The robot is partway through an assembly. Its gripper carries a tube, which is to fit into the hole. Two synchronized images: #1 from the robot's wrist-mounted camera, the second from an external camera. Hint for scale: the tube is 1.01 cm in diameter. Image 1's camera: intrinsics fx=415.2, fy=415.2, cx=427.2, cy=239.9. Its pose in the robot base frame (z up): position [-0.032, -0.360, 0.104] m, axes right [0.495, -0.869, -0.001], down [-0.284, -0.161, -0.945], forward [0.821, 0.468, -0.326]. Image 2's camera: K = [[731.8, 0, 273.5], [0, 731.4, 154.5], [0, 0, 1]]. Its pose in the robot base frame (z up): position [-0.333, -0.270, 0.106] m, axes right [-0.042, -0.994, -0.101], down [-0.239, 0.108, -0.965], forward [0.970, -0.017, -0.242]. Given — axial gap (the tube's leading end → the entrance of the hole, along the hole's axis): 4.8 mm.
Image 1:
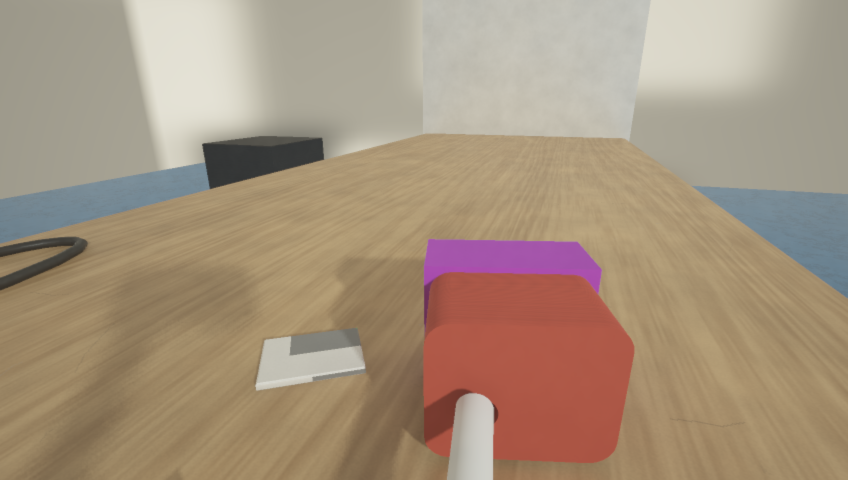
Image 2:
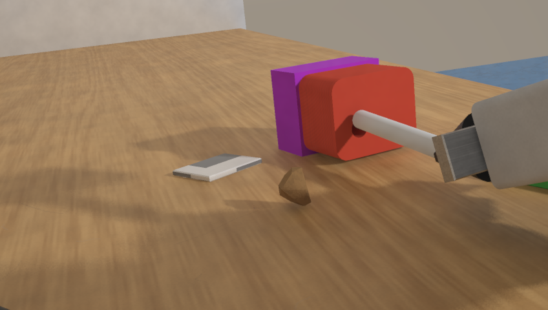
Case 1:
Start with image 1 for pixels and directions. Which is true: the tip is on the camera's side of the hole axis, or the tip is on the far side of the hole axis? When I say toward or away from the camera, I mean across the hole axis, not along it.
camera's side
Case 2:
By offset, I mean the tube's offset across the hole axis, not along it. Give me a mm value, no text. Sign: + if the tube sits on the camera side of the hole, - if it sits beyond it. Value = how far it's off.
6.3
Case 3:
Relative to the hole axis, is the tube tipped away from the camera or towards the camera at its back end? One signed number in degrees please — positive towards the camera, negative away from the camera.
-2.0
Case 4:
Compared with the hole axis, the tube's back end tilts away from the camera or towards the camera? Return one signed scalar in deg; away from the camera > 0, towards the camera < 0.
+2.0
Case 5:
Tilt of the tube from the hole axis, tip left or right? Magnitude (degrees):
right, 6.0°
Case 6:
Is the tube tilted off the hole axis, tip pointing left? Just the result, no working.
no
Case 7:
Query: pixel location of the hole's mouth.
(480,414)
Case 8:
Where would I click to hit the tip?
(474,408)
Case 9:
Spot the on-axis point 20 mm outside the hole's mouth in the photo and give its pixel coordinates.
(485,474)
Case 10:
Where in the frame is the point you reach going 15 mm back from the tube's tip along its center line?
(471,454)
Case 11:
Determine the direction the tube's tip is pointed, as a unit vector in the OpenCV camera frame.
[0.15, -0.37, 0.92]
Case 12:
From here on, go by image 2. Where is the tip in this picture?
(360,119)
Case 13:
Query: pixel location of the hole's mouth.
(359,128)
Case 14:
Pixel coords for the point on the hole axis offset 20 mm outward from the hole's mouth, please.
(381,133)
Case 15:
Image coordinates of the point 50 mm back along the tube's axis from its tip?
(413,138)
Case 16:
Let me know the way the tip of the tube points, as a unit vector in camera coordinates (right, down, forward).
[-0.40, -0.23, 0.89]
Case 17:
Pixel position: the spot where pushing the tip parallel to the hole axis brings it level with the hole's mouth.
(355,118)
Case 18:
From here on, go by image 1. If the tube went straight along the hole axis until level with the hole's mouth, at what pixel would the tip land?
(473,396)
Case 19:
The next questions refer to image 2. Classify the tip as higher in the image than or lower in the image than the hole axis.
higher
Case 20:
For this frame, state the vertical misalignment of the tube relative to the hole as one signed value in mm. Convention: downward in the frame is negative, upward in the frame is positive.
+5.0 mm
